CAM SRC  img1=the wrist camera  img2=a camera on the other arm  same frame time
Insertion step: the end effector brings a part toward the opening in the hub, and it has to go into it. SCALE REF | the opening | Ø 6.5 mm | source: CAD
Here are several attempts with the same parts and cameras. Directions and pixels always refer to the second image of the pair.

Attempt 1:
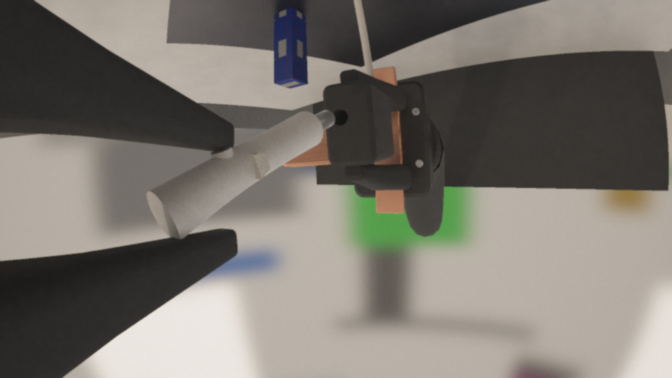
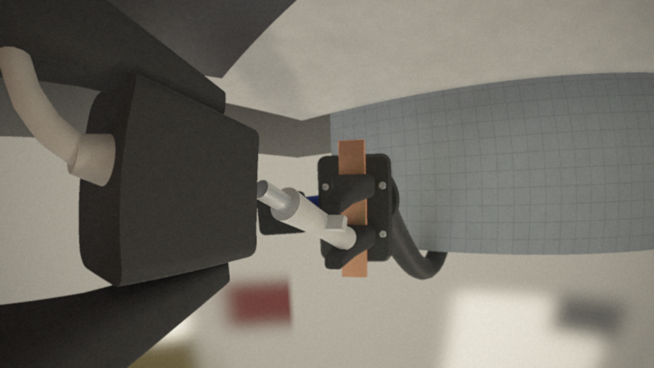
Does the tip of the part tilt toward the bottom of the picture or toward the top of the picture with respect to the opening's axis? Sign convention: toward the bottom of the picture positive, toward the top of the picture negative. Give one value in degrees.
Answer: -17
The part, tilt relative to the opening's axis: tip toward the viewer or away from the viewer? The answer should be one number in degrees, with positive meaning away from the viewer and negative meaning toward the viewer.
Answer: 12
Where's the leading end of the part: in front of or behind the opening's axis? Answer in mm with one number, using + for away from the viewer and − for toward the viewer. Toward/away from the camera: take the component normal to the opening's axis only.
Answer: -1
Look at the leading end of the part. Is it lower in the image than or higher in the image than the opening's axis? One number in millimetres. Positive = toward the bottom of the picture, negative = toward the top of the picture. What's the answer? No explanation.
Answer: 1
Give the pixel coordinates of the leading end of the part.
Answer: (260, 188)
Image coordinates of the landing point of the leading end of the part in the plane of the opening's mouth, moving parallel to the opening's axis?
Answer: (240, 186)
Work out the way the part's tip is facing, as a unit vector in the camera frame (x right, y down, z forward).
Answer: [-0.45, -0.40, -0.80]

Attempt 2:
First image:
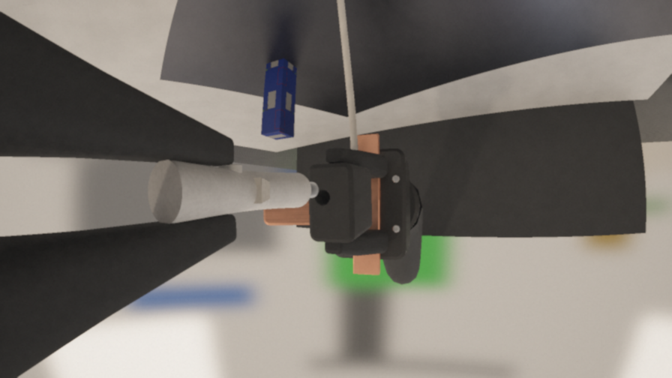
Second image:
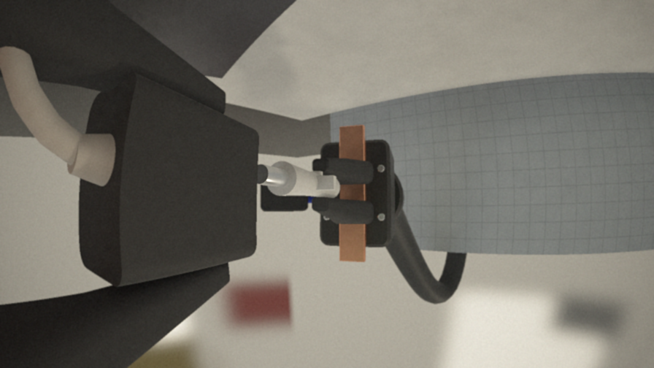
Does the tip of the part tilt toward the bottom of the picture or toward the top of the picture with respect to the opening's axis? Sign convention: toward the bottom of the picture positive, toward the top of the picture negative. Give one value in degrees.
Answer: 1
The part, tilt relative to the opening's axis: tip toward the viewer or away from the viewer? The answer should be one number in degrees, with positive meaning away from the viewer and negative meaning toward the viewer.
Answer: 0
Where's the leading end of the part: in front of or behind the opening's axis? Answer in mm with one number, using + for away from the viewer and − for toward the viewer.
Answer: 0
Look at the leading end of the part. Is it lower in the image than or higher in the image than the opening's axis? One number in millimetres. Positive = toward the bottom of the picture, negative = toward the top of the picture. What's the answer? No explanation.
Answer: -3
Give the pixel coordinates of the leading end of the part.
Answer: (260, 174)
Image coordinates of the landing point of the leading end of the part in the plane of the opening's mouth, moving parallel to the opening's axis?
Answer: (241, 169)
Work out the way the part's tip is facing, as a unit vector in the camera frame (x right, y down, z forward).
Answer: [-0.33, -0.08, -0.94]

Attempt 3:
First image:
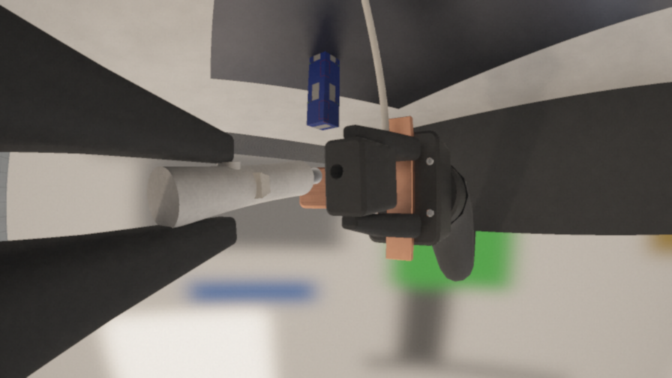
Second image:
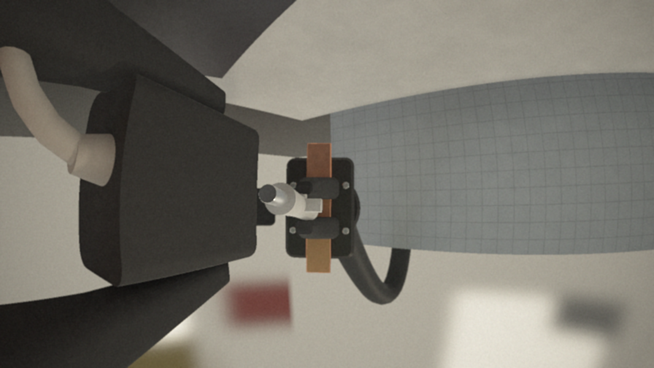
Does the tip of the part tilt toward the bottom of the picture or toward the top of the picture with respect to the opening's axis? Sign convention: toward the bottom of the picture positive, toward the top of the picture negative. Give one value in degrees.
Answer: -6
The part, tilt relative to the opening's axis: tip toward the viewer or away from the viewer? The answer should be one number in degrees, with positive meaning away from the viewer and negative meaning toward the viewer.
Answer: -10
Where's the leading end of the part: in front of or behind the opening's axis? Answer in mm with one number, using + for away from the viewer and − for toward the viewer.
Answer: -1
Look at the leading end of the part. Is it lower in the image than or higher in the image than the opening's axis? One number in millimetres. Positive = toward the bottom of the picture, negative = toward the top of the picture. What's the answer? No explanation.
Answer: 2
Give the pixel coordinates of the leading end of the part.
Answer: (267, 193)
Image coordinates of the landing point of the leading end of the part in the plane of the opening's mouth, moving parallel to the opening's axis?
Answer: (239, 190)
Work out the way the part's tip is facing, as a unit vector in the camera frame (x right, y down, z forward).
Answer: [-0.13, -0.19, -0.97]

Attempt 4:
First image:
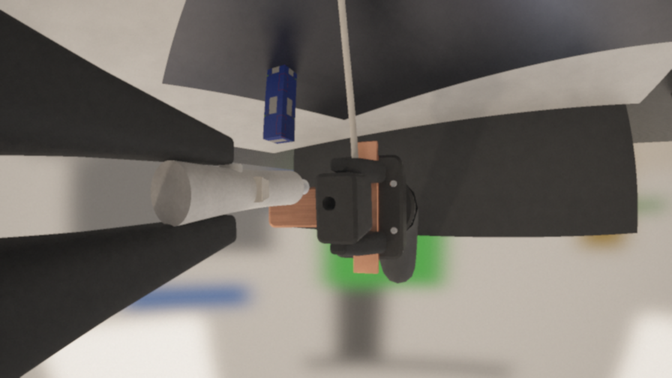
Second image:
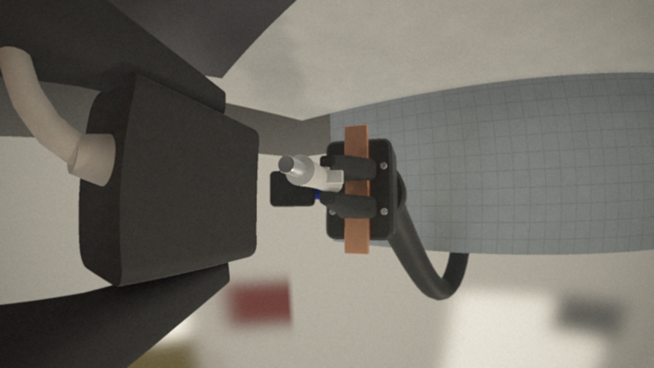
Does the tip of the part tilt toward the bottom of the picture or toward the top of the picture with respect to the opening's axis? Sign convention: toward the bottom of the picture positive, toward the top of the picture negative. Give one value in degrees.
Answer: -1
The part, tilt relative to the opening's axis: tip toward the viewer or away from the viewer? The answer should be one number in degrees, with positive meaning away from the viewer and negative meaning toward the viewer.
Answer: -3
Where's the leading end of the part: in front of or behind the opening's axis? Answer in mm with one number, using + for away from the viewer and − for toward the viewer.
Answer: -1
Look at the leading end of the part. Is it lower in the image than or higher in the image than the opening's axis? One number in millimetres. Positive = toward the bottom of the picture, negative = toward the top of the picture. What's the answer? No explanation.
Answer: -9
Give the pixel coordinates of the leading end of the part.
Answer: (285, 164)
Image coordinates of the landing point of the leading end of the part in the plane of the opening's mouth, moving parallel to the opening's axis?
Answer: (250, 151)
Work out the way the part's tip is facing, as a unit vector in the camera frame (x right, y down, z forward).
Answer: [-0.26, -0.11, -0.96]

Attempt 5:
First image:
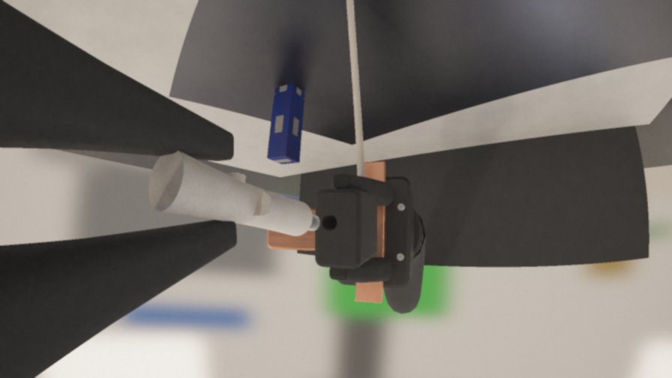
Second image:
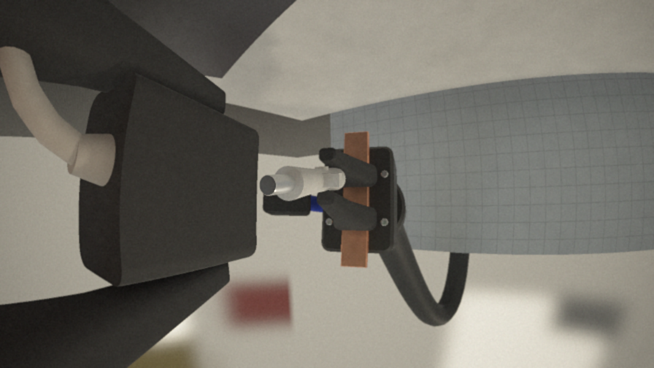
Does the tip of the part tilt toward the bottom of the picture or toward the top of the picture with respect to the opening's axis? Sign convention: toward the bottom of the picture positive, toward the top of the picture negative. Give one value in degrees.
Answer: 8
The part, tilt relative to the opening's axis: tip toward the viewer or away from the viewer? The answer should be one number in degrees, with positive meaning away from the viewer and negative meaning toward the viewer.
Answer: 0
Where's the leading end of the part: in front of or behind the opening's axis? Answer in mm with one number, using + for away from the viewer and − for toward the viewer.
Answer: -3
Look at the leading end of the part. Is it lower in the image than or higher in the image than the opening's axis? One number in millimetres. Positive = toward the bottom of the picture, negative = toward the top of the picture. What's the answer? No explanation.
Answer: 0
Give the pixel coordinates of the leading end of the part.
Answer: (267, 185)
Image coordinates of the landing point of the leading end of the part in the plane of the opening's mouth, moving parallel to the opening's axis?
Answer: (246, 181)
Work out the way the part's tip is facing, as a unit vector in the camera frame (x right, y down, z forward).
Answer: [-0.34, 0.04, -0.94]
